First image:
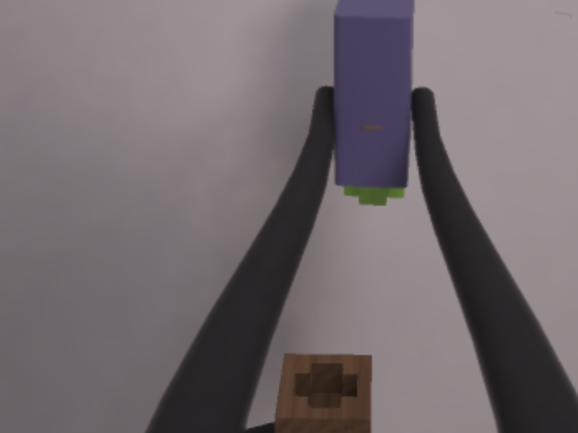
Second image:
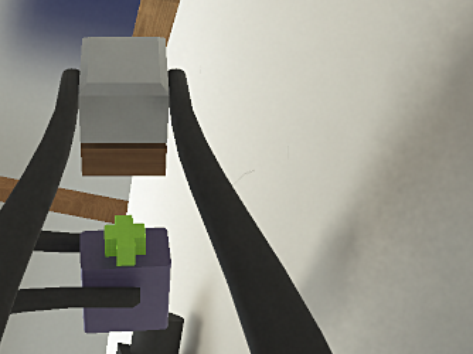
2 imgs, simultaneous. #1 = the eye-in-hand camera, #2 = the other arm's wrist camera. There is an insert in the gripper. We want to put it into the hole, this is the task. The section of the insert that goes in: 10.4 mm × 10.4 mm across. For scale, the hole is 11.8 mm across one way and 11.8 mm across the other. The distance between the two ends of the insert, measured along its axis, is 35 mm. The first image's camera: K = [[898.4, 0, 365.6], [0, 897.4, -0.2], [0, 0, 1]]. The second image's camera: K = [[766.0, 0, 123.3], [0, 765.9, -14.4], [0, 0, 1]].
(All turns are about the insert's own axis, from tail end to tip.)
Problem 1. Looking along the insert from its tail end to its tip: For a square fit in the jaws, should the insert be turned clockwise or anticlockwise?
Anticlockwise
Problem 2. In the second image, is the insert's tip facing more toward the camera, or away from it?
Toward
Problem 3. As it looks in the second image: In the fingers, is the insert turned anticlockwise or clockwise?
Anticlockwise
